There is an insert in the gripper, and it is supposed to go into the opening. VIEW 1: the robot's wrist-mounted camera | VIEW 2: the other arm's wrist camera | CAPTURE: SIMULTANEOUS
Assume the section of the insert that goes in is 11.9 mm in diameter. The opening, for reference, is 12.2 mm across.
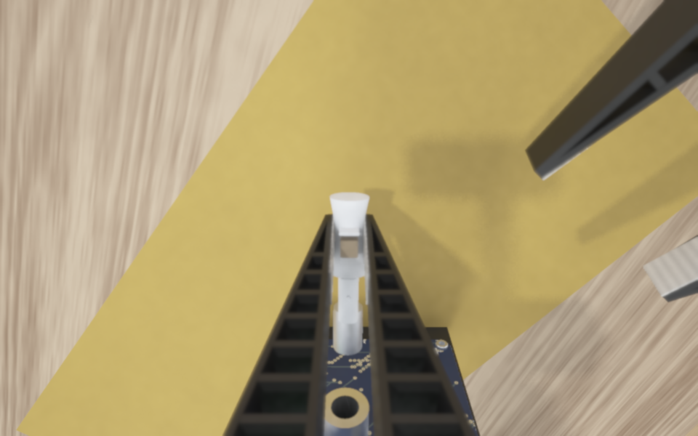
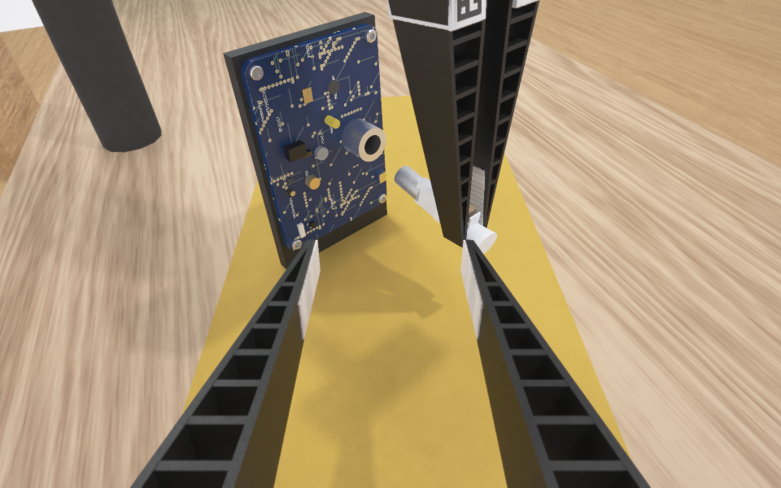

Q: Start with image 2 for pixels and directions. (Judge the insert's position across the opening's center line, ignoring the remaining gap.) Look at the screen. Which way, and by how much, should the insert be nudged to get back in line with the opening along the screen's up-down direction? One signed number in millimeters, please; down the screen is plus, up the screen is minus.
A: -6 mm

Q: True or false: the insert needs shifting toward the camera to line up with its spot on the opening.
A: True

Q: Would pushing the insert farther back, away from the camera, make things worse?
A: Yes

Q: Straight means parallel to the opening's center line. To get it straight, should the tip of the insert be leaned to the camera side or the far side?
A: Lean it 7.0° to the far side.

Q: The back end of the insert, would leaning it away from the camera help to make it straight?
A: No

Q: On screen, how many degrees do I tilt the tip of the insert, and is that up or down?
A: 7.9°, down

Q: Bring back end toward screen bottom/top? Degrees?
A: Toward screen top, 7.9°

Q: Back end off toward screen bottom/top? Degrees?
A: Toward screen bottom, 7.9°
